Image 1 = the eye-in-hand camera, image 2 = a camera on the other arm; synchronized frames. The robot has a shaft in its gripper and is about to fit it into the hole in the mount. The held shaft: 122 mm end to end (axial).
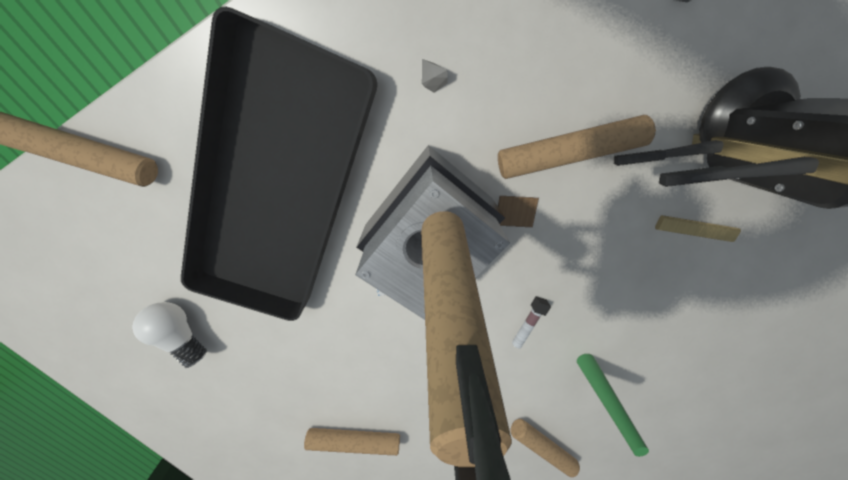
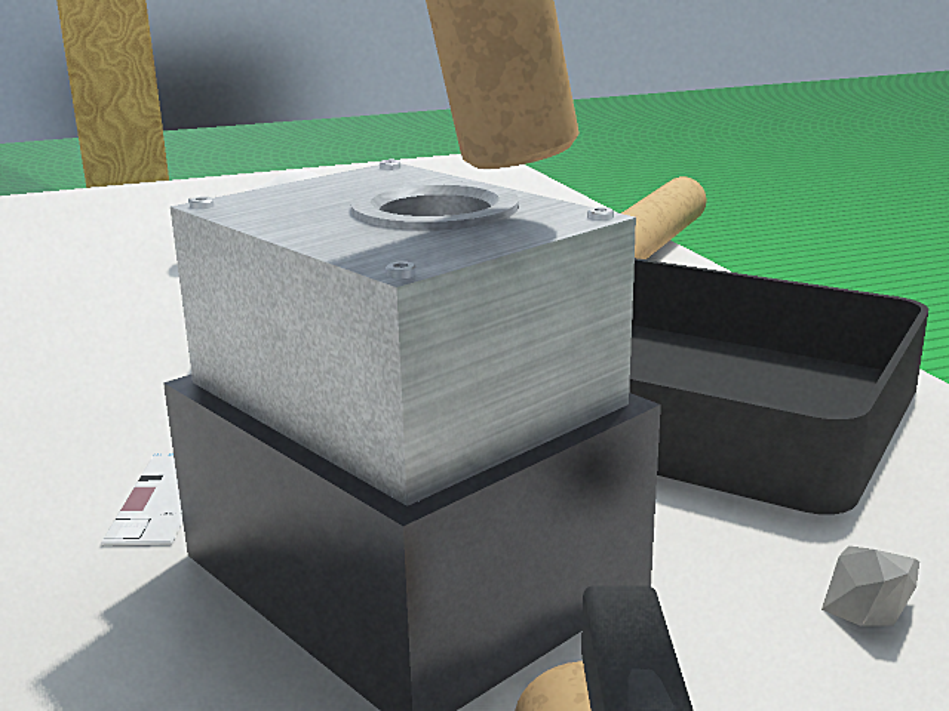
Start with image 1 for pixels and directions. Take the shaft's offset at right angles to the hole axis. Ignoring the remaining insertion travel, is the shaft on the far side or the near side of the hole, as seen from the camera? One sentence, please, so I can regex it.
It is on the near side.

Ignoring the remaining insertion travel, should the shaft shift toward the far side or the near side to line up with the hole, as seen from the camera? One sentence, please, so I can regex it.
It should shift toward the far side.

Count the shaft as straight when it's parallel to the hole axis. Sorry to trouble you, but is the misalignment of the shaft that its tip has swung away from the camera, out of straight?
No

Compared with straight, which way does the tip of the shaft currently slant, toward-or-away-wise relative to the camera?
Toward the camera

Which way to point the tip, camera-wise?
Away from the camera.

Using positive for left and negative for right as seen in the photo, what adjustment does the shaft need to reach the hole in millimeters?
+12 mm

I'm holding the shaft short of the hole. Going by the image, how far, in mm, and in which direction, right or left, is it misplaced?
12 mm, right

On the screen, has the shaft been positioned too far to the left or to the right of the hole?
It has been positioned too far to the right.
